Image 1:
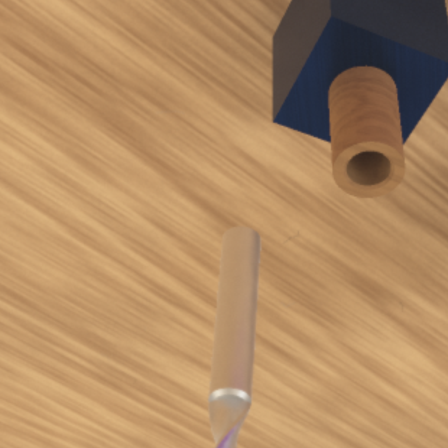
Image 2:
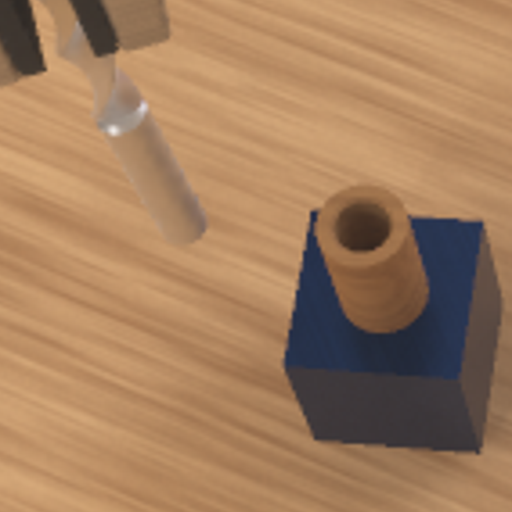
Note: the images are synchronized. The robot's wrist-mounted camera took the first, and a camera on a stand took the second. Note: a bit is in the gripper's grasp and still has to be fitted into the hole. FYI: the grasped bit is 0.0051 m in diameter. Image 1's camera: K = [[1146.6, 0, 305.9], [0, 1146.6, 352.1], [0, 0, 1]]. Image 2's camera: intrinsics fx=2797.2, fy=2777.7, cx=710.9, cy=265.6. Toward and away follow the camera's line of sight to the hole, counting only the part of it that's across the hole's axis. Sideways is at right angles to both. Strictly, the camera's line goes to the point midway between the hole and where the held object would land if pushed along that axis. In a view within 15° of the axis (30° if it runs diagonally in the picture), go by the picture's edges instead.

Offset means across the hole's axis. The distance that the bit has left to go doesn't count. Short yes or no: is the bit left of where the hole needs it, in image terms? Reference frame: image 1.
Yes
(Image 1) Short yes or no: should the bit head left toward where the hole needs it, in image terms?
No
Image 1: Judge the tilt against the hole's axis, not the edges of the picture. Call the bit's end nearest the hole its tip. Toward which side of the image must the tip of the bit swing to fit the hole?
Left
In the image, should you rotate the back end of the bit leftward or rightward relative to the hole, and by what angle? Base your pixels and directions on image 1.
Rightward, 2°
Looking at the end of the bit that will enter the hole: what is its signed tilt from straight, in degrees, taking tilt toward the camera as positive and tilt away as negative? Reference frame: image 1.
2°
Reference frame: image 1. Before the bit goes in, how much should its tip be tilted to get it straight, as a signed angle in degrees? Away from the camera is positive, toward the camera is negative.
+2°
